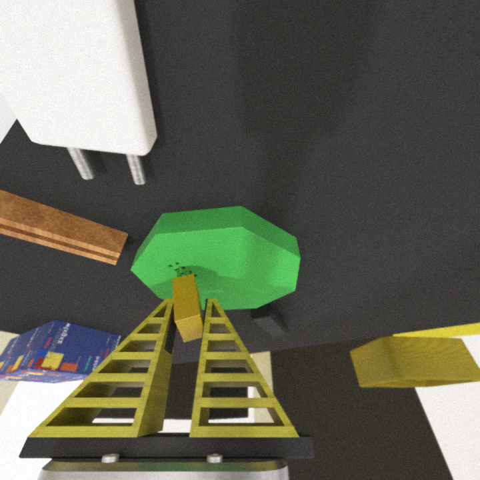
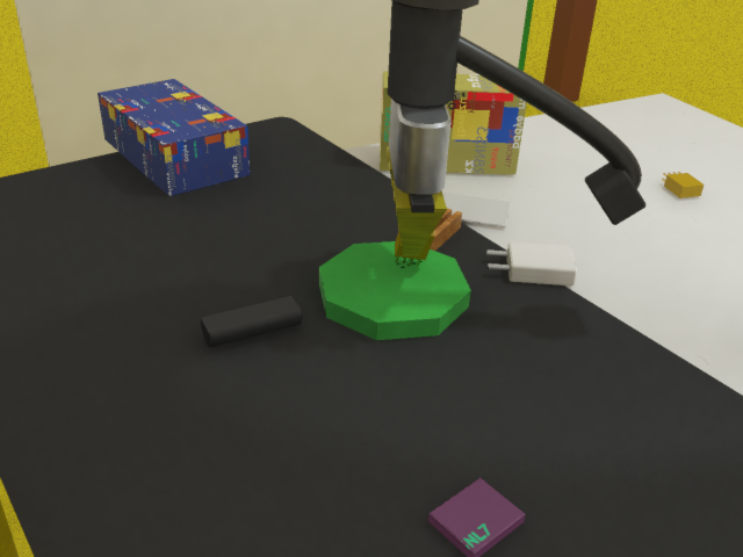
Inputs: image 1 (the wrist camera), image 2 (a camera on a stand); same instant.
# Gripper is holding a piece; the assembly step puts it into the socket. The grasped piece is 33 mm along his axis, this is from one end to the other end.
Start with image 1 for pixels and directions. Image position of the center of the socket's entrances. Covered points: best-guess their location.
(183, 271)

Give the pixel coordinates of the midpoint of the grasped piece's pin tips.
(185, 276)

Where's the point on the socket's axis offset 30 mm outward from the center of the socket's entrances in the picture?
(173, 324)

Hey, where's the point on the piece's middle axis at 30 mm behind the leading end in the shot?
(191, 324)

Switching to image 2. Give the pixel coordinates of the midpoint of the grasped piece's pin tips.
(406, 260)

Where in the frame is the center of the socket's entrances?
(409, 262)

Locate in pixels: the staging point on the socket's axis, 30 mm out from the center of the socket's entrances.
(412, 224)

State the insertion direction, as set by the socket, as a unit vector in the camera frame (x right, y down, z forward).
[-0.04, 0.84, 0.54]

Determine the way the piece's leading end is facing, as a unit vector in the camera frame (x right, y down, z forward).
[-0.21, 0.64, 0.74]

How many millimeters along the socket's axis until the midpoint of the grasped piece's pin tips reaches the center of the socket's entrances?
2.4 mm

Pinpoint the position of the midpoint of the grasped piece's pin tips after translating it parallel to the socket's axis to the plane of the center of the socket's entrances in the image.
(406, 263)

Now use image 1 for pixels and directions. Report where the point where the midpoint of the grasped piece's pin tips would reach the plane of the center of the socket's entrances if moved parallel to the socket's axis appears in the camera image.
(186, 273)

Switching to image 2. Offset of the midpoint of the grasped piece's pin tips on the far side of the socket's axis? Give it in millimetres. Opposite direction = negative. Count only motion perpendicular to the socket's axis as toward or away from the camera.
-1.5

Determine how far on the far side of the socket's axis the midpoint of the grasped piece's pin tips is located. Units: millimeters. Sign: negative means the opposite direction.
-1.5

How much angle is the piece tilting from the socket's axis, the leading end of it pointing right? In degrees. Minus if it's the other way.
-11

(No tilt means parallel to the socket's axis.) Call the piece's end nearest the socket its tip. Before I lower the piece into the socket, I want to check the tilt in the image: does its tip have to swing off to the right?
Yes

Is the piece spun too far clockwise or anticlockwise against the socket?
clockwise

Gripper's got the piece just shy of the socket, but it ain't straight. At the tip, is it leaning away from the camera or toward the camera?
Away

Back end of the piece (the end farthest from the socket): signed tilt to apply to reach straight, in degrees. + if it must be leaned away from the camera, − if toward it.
15°
